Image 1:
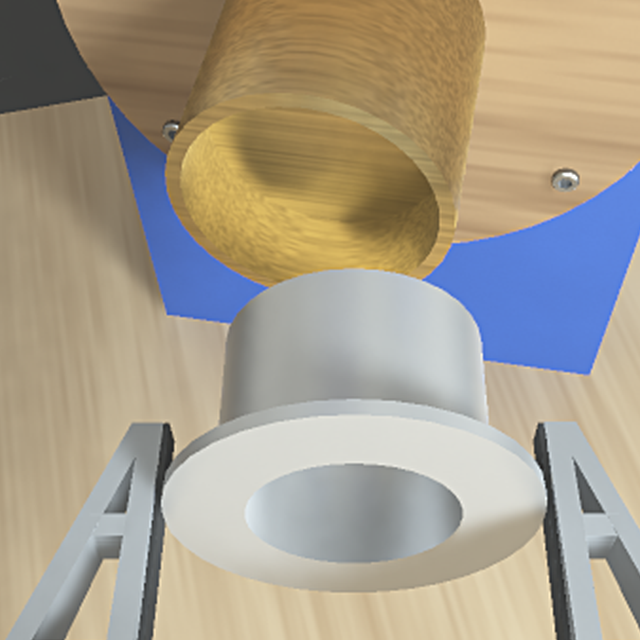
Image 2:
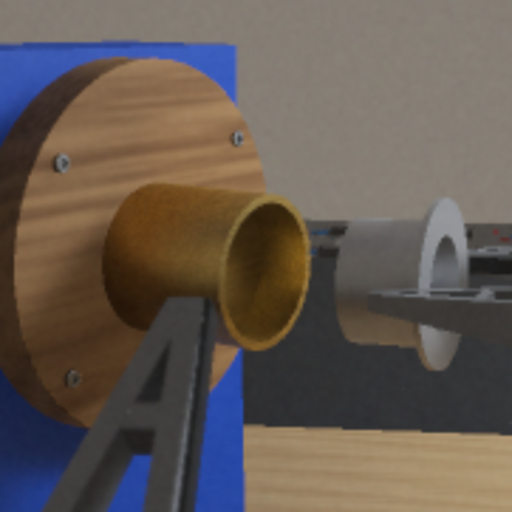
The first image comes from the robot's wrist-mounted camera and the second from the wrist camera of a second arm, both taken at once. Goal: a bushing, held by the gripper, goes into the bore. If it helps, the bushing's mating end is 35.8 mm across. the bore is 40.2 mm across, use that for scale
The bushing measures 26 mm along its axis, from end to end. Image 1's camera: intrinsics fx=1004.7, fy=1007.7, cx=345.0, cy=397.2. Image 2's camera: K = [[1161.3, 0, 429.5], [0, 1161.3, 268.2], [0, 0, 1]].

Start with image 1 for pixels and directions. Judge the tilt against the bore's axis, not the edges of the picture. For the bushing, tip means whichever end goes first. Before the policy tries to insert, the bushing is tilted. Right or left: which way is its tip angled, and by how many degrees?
Left, 10 degrees

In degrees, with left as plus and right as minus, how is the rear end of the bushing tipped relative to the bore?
-10°

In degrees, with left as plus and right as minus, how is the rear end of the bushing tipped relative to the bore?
-10°

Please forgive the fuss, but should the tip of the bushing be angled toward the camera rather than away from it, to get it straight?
Yes

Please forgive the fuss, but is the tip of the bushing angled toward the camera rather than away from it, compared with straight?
No

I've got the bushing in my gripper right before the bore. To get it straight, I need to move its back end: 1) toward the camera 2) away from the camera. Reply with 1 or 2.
2

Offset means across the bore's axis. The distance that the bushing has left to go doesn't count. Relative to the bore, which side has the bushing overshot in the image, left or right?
Right
